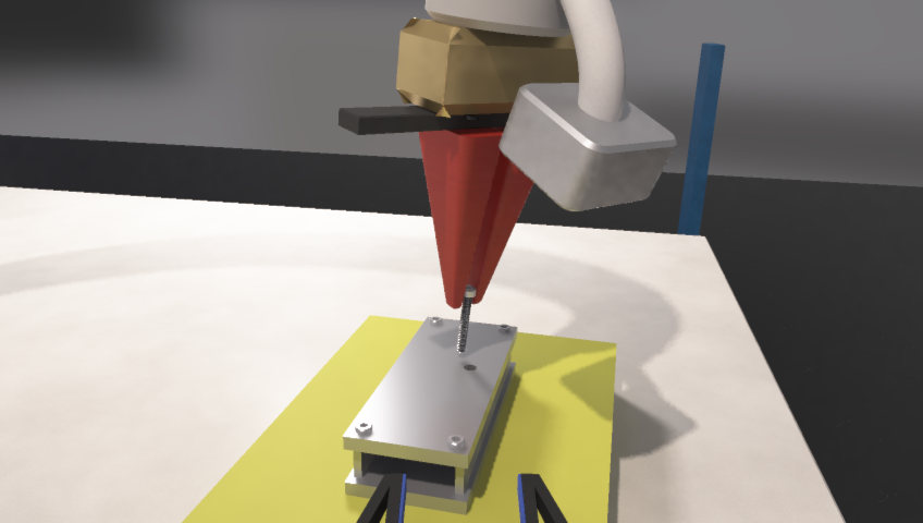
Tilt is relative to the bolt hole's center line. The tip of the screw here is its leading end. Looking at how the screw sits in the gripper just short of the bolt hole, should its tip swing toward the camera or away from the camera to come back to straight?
Its tip should swing 4.0° toward the camera.
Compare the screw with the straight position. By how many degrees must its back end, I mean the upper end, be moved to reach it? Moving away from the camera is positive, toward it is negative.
+4.0°
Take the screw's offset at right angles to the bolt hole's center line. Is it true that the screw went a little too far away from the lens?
Yes
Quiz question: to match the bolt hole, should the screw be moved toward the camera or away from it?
Toward it
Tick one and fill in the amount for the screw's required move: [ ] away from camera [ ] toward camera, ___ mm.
Toward camera, 9.0 mm
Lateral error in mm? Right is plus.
-4.3 mm
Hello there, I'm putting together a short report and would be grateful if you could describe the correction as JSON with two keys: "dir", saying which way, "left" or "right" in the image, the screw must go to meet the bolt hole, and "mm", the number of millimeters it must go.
{"dir": "right", "mm": 4.3}
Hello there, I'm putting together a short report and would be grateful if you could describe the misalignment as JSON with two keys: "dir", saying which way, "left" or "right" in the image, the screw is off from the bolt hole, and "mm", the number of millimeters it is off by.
{"dir": "left", "mm": 4.3}
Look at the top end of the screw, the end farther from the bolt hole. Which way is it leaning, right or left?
Right
